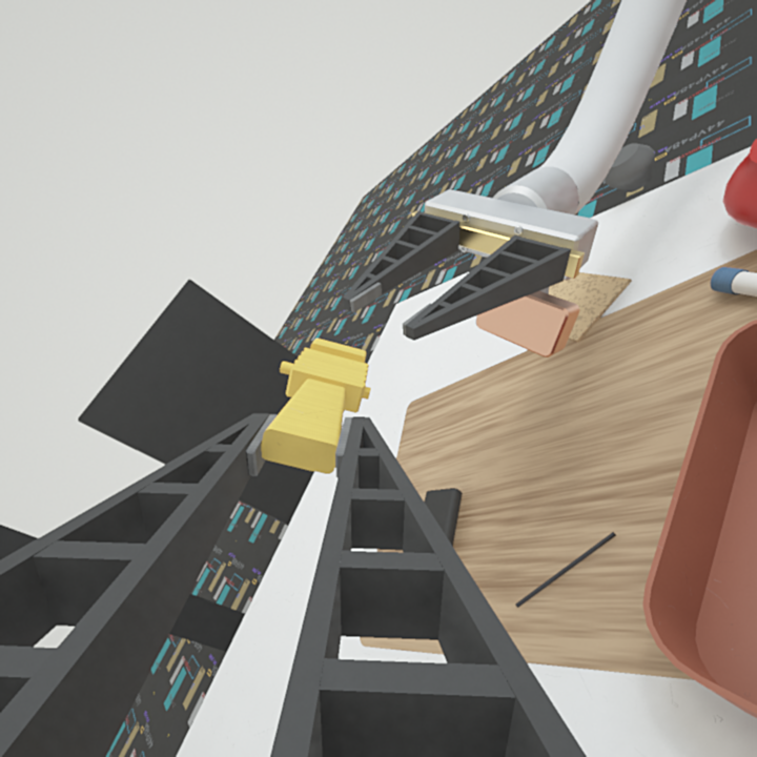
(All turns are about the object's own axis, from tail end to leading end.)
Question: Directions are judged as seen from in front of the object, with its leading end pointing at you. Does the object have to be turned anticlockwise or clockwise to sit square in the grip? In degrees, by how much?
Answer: Clockwise, 13.9°
